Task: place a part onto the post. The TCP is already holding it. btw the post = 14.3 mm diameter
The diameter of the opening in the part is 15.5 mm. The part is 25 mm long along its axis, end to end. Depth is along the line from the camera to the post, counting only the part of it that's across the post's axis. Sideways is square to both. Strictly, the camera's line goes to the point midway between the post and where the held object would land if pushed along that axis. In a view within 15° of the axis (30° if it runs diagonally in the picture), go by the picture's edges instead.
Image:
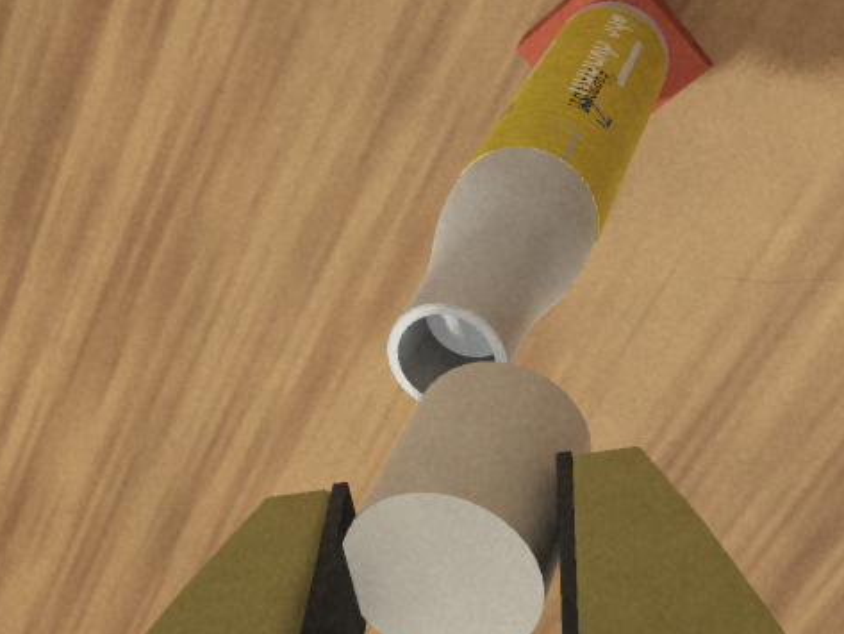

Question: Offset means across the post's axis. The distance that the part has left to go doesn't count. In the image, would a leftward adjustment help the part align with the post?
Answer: Yes

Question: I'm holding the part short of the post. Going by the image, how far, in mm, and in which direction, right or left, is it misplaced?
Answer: 9.6 mm, right

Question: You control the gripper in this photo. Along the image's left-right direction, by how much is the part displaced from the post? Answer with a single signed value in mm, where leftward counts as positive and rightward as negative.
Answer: -9.6 mm
